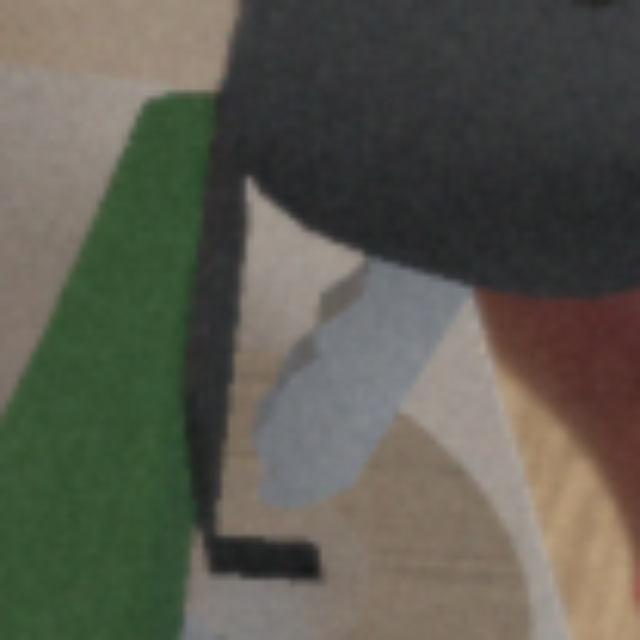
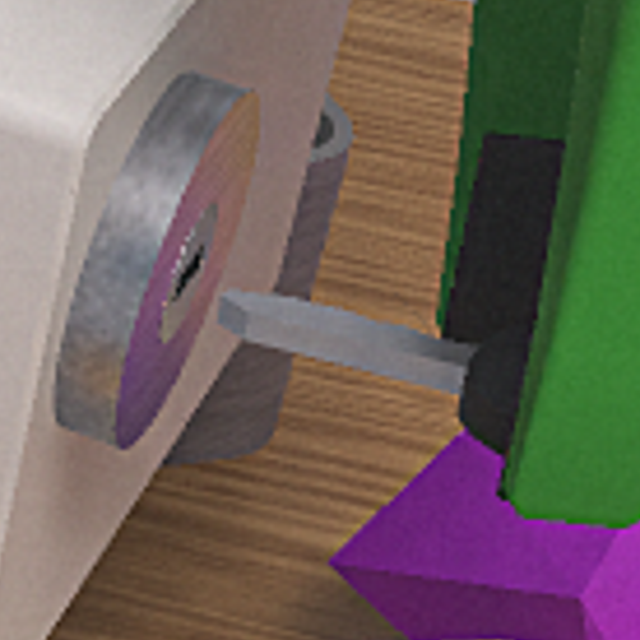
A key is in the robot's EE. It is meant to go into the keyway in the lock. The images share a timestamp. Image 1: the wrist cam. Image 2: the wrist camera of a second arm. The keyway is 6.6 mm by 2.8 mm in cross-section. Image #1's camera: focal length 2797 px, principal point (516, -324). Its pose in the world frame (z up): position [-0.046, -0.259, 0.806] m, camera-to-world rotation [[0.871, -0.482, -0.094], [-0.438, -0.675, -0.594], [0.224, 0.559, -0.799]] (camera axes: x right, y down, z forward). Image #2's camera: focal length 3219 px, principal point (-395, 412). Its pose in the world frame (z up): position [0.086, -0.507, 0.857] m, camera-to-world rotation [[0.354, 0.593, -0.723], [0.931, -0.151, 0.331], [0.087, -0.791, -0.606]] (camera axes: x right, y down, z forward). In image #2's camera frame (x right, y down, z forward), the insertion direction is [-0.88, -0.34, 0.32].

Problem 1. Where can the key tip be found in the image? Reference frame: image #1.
(277, 487)

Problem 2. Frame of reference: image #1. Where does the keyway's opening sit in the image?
(263, 558)

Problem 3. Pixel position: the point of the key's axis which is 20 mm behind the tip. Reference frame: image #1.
(415, 254)

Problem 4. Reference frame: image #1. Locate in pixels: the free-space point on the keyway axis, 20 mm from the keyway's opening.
(391, 297)

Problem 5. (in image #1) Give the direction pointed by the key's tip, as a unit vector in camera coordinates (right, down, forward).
[-0.39, 0.74, 0.55]

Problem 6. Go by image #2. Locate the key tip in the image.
(222, 305)

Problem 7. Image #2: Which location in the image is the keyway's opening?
(189, 272)

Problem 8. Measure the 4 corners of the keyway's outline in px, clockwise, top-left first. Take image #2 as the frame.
(205, 239), (198, 267), (172, 305), (178, 277)

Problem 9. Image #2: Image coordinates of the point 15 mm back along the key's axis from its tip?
(402, 351)

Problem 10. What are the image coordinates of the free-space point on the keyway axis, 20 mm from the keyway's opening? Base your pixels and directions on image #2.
(425, 354)

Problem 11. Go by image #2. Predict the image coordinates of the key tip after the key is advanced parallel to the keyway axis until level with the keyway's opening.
(184, 292)

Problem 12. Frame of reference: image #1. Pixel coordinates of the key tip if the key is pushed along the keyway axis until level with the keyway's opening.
(257, 528)

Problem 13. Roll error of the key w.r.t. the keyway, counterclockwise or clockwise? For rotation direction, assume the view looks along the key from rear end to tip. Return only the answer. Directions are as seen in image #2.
Clockwise

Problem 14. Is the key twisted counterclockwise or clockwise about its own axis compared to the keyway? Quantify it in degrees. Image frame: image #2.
12.7° clockwise

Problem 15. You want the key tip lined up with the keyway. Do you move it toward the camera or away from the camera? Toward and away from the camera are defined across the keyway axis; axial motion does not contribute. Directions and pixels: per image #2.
Toward

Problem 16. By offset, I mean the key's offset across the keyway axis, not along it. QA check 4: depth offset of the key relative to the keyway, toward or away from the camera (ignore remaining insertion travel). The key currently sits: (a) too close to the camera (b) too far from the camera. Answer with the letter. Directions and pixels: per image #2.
b

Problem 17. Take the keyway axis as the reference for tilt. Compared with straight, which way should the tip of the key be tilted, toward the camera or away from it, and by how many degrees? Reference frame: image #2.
Toward the camera, 3.7°

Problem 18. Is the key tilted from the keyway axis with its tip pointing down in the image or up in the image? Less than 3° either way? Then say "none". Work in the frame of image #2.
Down

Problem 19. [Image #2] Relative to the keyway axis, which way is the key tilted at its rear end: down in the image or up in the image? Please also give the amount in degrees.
5.1° up

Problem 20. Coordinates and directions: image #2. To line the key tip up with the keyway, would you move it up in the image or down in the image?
Up
